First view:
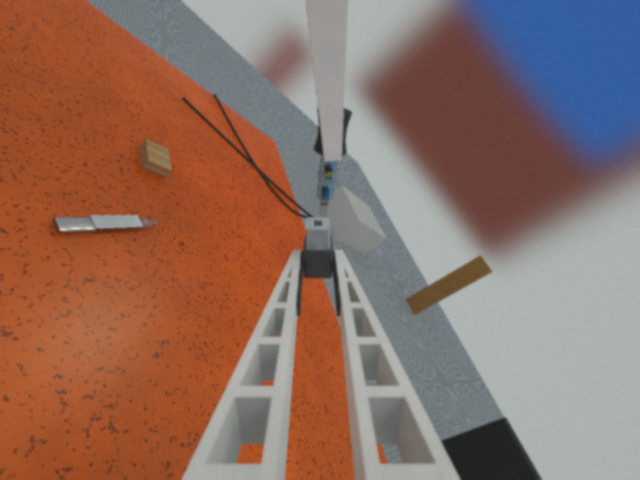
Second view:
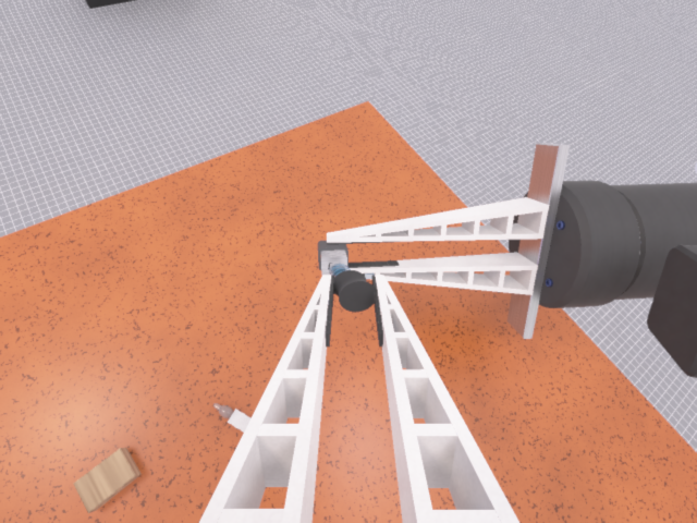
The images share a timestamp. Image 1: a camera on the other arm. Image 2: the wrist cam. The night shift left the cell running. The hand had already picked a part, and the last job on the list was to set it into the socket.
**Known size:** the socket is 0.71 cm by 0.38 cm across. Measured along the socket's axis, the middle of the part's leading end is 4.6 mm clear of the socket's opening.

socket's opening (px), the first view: [318, 223]
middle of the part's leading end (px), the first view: [323, 213]
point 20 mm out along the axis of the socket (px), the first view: [318, 179]
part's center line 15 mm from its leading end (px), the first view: [326, 182]
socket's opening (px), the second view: [334, 265]
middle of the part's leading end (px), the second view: [335, 265]
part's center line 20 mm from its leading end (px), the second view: [344, 277]
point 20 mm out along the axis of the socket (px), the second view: [337, 281]
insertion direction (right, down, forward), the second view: [-0.09, -0.34, 0.93]
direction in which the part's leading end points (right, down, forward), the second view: [-0.23, -0.25, 0.94]
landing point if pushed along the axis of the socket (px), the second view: [334, 262]
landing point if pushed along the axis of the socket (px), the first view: [322, 223]
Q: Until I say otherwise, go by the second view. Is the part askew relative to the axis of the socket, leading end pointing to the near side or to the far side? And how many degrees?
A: 3.9° to the far side
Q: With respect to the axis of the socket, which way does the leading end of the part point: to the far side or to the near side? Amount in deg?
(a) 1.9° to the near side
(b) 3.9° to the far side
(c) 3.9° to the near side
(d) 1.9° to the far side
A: b
